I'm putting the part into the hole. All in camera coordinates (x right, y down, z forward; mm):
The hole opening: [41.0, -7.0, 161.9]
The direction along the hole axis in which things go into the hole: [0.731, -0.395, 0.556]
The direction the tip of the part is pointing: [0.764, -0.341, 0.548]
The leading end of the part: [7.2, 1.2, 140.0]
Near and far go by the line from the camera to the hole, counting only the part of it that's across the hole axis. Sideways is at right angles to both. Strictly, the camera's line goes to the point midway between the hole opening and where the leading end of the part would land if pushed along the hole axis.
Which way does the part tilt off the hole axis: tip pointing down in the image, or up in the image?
Down

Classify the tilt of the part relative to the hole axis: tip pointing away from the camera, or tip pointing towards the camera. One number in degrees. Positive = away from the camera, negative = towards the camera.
0

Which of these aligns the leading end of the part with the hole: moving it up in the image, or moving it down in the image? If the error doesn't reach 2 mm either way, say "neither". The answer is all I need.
Down
